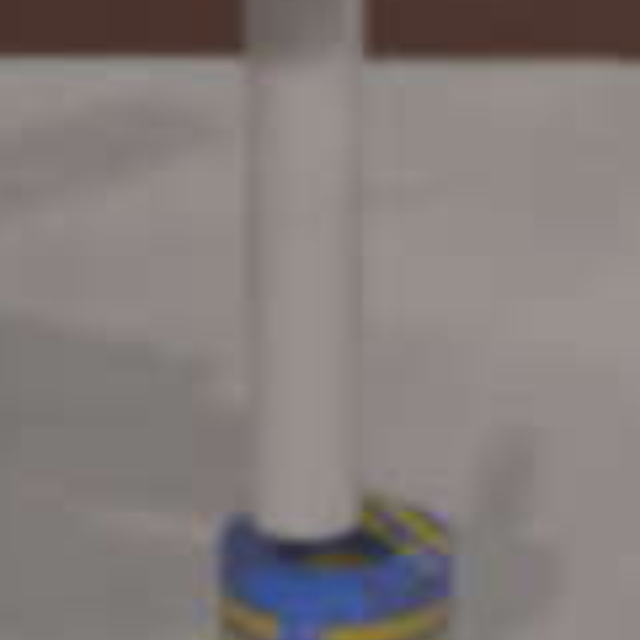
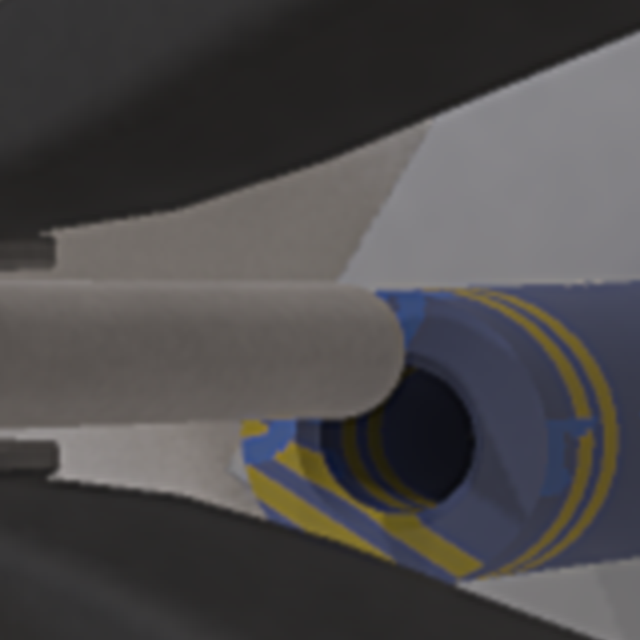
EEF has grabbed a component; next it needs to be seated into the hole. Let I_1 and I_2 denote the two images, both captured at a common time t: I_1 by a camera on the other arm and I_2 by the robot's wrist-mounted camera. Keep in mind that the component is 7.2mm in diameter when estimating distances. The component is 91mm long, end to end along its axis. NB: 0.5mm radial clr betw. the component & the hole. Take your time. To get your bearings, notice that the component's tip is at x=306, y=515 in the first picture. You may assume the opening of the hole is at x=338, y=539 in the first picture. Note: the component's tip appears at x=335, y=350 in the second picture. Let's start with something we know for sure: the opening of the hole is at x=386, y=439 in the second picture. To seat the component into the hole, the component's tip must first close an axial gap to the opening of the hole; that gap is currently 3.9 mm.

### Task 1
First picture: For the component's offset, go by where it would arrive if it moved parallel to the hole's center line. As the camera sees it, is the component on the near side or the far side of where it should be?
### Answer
the near side
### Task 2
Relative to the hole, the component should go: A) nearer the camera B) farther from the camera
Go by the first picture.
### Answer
B
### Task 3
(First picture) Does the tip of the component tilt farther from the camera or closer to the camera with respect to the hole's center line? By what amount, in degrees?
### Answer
farther, 1°
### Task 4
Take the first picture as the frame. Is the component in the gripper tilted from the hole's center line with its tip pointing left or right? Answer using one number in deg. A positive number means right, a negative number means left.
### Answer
+1
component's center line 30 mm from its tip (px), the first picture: x=305, y=93
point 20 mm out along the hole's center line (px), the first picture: x=342, y=273
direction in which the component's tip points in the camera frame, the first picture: [-0.10, 0.92, 0.39]
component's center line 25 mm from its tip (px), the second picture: x=36, y=354
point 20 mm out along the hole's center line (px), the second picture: x=159, y=459
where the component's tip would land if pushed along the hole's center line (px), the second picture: x=377, y=347
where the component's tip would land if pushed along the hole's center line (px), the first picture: x=305, y=567
